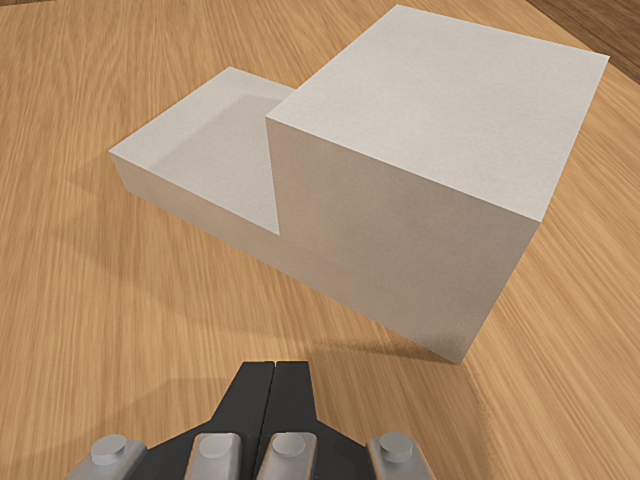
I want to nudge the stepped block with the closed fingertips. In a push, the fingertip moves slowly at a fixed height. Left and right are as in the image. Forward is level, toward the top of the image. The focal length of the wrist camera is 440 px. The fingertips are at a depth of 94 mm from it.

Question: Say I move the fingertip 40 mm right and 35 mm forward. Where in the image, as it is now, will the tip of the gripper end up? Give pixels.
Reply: [436, 264]

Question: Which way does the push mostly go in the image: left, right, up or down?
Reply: right

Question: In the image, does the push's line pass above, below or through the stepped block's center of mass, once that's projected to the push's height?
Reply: Below it

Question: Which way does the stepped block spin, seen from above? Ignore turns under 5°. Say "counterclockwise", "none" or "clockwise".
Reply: counterclockwise

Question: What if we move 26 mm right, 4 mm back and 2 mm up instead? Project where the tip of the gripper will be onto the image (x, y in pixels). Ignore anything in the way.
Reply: [403, 410]
